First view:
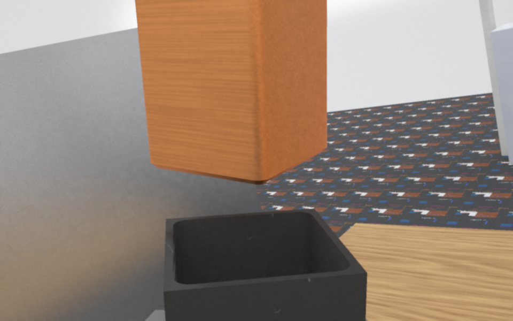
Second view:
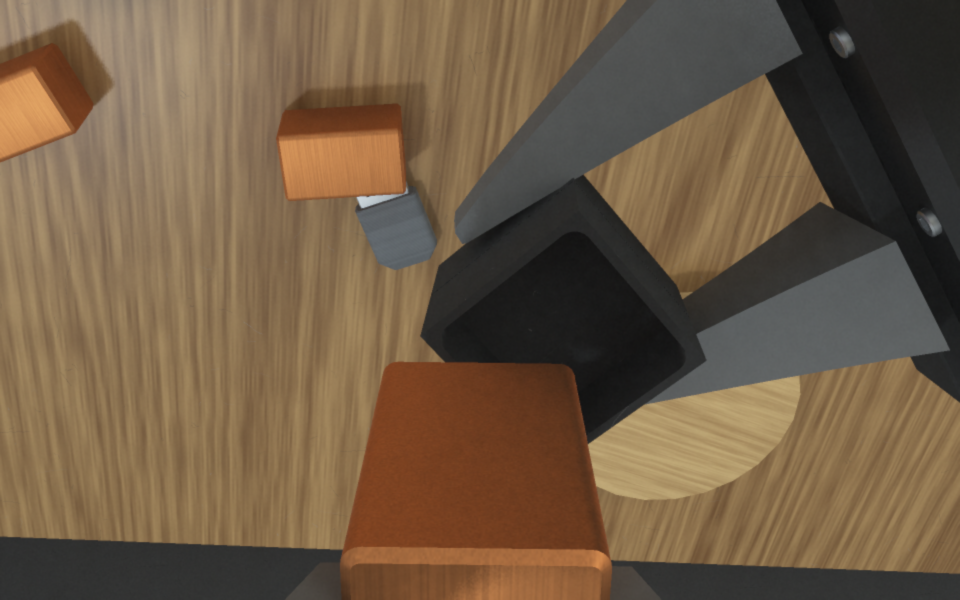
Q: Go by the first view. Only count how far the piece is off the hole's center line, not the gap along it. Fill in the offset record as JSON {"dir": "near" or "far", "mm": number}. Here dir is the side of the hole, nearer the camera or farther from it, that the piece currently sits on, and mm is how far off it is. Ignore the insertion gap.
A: {"dir": "far", "mm": 17.1}
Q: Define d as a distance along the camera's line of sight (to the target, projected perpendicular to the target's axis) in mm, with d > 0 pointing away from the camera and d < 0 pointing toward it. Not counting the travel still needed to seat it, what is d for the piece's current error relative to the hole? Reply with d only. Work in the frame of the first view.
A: 17.1
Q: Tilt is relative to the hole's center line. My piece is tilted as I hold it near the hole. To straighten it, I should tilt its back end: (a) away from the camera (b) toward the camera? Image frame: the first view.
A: a
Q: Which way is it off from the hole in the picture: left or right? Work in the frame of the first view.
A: Left
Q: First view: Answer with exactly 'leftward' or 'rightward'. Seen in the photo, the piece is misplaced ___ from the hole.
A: leftward
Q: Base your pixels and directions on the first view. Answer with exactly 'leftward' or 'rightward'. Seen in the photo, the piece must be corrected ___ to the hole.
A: rightward
